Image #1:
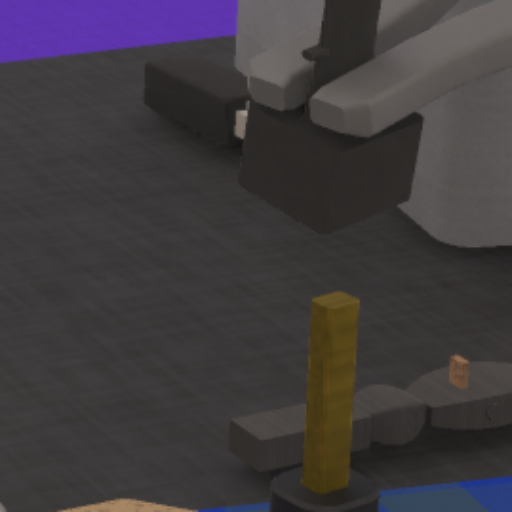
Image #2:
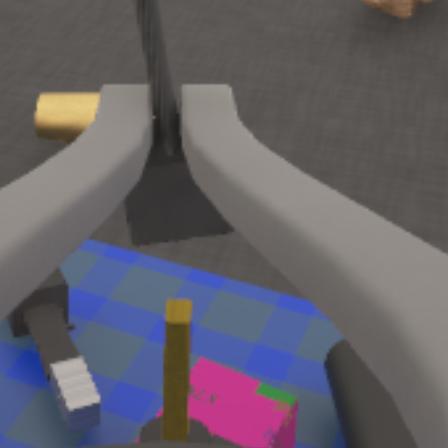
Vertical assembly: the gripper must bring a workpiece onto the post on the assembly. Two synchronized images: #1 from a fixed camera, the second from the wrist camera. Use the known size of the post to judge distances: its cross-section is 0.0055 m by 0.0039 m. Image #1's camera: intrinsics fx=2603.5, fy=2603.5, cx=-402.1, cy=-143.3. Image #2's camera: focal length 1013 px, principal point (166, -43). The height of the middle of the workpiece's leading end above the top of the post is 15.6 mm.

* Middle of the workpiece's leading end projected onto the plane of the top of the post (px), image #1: (316, 304)
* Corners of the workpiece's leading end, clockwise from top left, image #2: (135, 191), (230, 178), (235, 233), (130, 248)
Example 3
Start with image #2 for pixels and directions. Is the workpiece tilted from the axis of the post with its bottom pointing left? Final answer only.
No
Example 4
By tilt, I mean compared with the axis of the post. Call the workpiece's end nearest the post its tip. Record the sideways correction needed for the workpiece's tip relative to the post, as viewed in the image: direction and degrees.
Left, 10°
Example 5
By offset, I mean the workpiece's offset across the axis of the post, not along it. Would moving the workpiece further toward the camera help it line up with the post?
Yes
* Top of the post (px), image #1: (335, 300)
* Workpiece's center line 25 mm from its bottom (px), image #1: (350, 20)
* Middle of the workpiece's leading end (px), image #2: (183, 211)
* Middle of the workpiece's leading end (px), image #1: (323, 191)
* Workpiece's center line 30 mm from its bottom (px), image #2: (150, 25)
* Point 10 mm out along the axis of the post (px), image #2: (180, 255)
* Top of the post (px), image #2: (178, 310)
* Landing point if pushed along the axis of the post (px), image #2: (180, 297)
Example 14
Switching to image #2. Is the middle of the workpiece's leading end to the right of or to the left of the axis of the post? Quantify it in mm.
Right, 0.3 mm
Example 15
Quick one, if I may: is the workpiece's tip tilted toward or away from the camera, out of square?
Toward
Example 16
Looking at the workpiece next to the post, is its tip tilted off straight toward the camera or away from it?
Its tip is tilted off toward the camera.
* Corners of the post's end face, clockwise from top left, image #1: (309, 299), (340, 290), (362, 300), (330, 309)
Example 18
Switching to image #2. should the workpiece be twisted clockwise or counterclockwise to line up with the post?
clockwise
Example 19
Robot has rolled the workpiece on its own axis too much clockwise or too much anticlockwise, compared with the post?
anticlockwise
